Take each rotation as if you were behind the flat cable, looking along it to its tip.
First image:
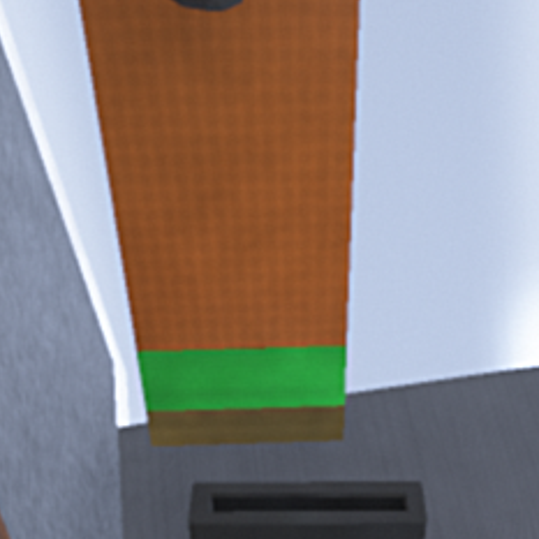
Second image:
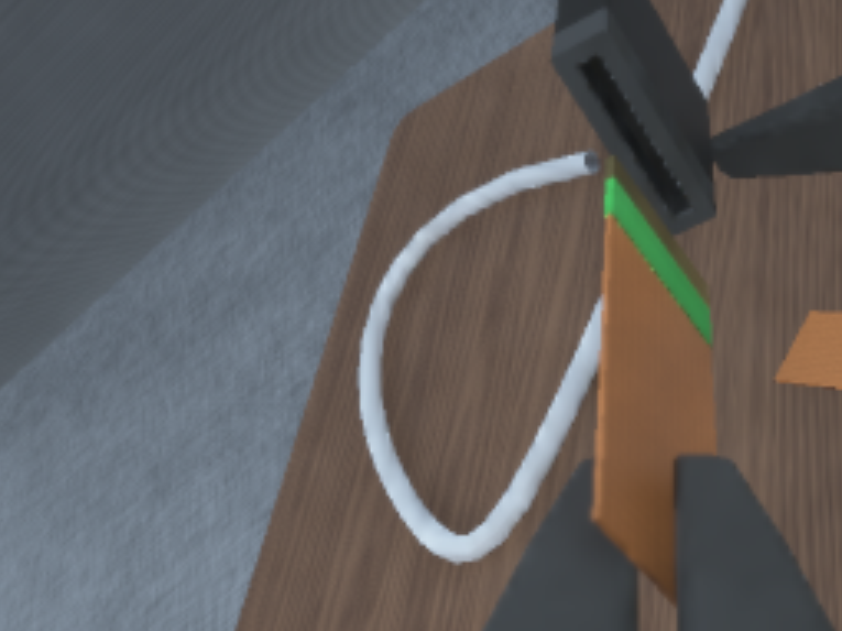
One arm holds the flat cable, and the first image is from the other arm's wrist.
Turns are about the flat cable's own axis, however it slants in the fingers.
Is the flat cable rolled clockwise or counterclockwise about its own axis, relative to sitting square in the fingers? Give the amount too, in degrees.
Counterclockwise, 31°
